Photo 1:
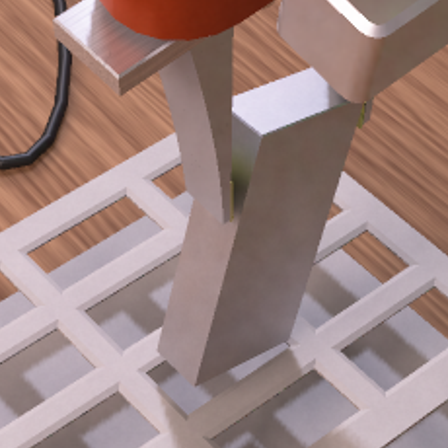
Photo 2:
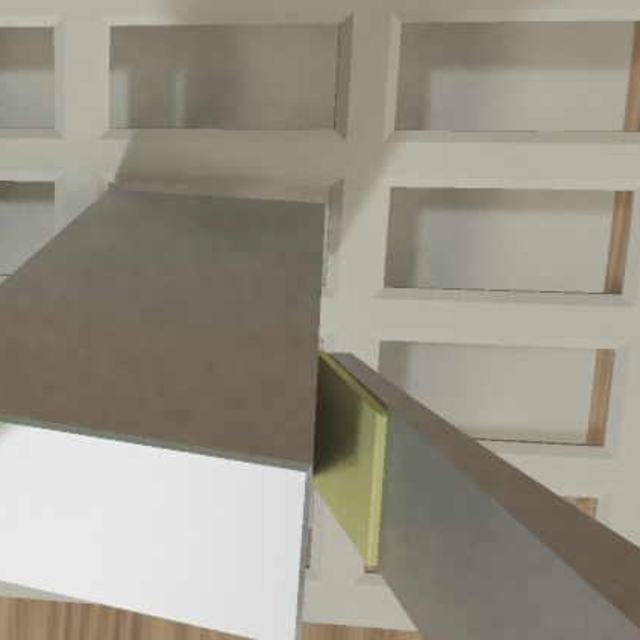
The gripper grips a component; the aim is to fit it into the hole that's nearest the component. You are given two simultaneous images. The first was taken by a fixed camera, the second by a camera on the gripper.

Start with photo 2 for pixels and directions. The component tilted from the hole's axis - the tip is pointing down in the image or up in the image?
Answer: up
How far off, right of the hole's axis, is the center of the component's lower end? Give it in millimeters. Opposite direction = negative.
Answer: -1.1
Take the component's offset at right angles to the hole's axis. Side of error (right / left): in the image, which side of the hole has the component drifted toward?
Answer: Left
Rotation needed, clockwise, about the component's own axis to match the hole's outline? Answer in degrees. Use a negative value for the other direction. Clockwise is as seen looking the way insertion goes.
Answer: 0
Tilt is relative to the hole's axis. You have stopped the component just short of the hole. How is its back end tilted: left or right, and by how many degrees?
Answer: Left, 12°
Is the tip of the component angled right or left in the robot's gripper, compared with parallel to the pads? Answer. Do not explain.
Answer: right
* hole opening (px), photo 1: (219, 357)
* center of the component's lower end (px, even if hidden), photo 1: (223, 346)
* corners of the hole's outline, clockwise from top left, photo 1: (145, 371), (248, 304), (291, 344), (188, 413)
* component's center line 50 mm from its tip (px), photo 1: (265, 197)
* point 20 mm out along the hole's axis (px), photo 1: (224, 309)
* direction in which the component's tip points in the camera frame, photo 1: [-0.14, 0.77, 0.63]
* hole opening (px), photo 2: (216, 234)
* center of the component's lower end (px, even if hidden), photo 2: (211, 239)
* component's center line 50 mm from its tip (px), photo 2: (149, 363)
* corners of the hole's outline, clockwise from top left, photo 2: (108, 183), (332, 186), (326, 287), (107, 280)
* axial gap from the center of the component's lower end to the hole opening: 3.7 mm
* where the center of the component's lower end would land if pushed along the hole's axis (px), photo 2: (209, 234)
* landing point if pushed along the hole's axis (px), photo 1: (222, 355)
